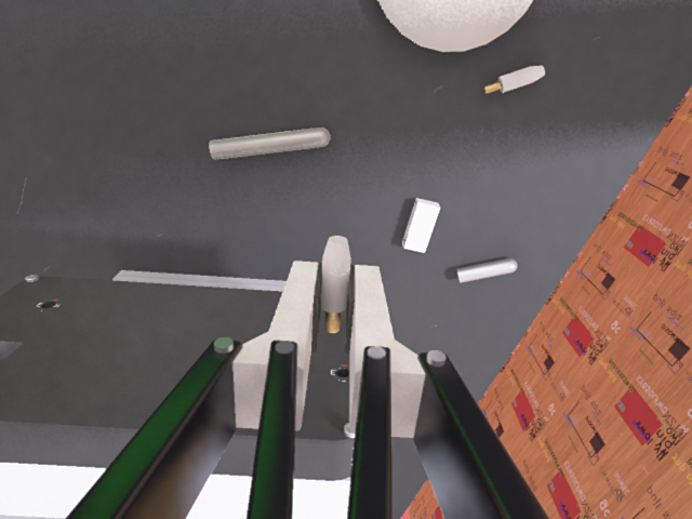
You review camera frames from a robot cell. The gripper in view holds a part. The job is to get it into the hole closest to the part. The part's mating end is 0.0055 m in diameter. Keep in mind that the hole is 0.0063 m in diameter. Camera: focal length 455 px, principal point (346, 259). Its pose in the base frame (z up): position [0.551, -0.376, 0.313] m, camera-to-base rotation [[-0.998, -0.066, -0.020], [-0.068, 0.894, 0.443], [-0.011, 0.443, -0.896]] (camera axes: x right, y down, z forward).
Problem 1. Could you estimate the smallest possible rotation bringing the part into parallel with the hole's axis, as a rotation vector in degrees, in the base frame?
[0, 0, 0]
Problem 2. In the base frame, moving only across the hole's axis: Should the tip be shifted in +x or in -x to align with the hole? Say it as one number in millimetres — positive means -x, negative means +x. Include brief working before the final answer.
Move right ≈ 5.6 mm, along [-1.00, 0.00, 0.02]
Move away from the camera ≈ 10.1 mm, along [-0.02, 0.00, -1.00]
x: 5.6 × -1.0 + 10.1 × -0.02 = -5.8 mm
Final answer: 5.8
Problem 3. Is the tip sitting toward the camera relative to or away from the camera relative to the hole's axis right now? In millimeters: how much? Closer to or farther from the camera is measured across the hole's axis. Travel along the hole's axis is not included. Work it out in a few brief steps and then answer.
Tip at (331, 330), hole at (342, 372)
Gap along the axis ≈ 28.0 mm
Pushed straight in, it lands at (328, 388)
Its miss has a component of 16.7 px toward the camera
Scale that way ≈ 1.66 px/mm
Offset = 16.7 / 1.66 = 10.1 mm
Final answer: toward, 10.1 mm
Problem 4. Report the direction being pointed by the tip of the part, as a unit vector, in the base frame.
[0.00, 1.00, 0.00]
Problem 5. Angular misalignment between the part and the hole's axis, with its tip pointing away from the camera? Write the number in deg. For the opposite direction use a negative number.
0
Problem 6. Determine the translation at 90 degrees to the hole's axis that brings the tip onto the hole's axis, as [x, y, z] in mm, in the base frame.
[-5.8, 0.0, -9.9]
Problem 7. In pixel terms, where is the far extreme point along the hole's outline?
(343, 367)
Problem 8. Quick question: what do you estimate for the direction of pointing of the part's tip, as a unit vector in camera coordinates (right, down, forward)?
[-0.07, 0.89, 0.44]
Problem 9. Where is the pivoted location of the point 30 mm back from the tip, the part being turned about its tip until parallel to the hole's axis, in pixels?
(336, 258)
